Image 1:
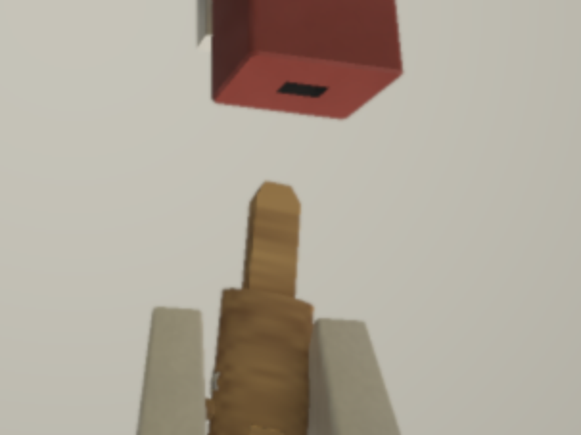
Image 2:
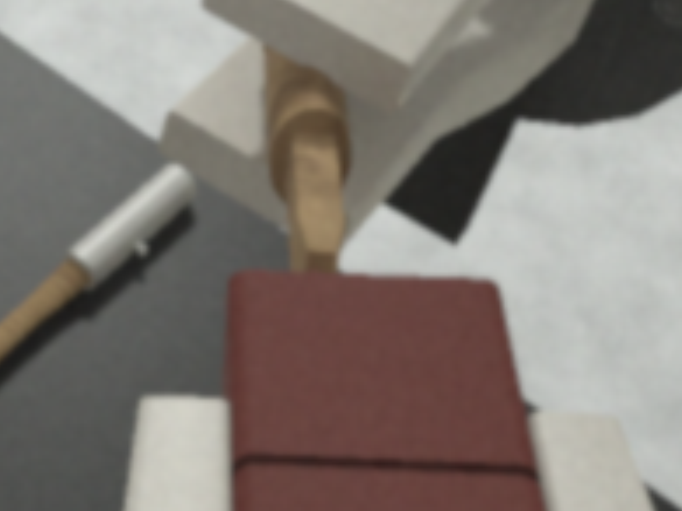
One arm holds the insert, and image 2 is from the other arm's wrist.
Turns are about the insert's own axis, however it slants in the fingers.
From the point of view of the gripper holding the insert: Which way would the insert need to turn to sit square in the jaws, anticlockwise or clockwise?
anticlockwise

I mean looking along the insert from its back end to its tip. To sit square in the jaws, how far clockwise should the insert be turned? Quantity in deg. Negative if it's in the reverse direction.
-9

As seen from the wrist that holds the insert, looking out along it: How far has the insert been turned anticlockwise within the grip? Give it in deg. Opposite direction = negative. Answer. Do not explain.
-9

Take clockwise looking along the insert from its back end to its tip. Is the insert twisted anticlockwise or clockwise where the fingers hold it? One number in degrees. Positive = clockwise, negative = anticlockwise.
9
